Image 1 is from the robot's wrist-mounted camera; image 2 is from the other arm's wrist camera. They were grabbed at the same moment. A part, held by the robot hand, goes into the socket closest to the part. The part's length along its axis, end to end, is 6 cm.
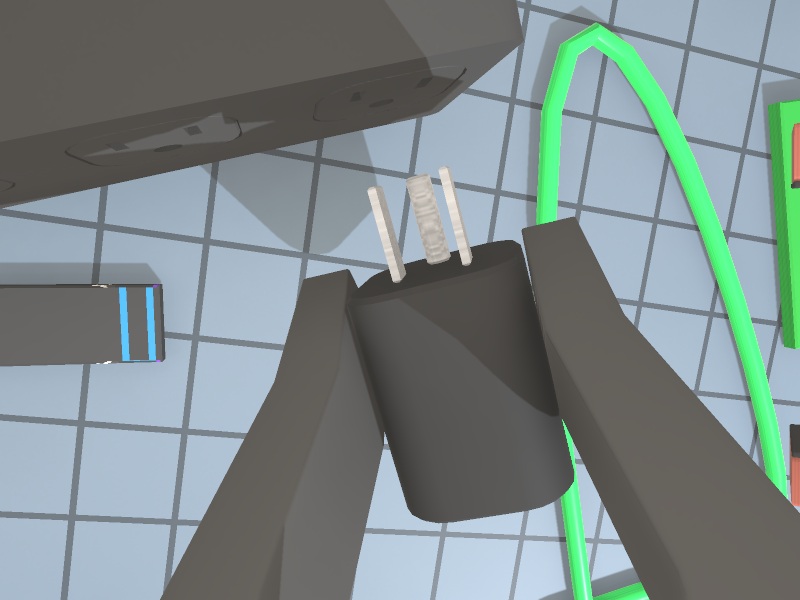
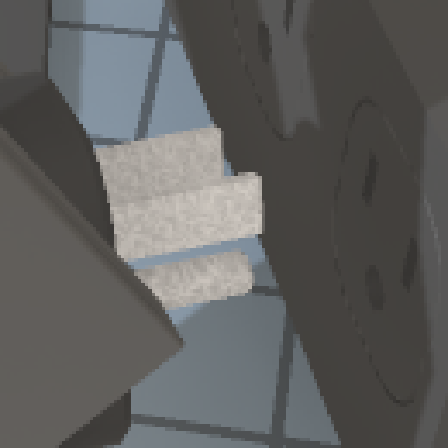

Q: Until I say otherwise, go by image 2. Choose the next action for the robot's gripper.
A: Tilt the part's tail end 3° toward the top of the picture, pivoting on its tip. Roll it 21° clockwise, as seen from its tail end. Move the part 0.57 cm toward the bottom of the picture and 0.60 cm away from the viewer. Then guide it straight in.
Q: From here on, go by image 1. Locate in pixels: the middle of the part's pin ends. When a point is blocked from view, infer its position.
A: (412,176)
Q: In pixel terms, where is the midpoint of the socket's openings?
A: (386,96)
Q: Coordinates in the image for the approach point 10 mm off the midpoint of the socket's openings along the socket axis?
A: (398,148)
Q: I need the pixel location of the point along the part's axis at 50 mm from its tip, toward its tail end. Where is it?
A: (478,424)
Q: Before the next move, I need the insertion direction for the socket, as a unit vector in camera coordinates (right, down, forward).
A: [-0.23, -0.96, -0.17]
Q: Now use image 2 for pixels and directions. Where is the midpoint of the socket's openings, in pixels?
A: (382,253)
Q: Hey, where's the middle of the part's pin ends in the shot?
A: (244,221)
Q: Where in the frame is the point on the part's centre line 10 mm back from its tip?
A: (152,240)
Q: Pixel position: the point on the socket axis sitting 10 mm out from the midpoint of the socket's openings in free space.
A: (293,267)
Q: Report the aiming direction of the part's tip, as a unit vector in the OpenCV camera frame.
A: [0.98, -0.20, 0.07]
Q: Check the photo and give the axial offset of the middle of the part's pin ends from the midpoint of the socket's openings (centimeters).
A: 1.62 cm
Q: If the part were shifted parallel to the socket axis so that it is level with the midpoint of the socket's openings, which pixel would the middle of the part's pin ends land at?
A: (392,198)
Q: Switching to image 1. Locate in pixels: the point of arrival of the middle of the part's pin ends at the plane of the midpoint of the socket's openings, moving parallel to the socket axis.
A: (391,85)
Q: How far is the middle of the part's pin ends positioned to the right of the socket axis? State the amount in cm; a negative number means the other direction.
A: 0.14
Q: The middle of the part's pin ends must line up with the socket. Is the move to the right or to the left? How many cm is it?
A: Left, 0.14 cm
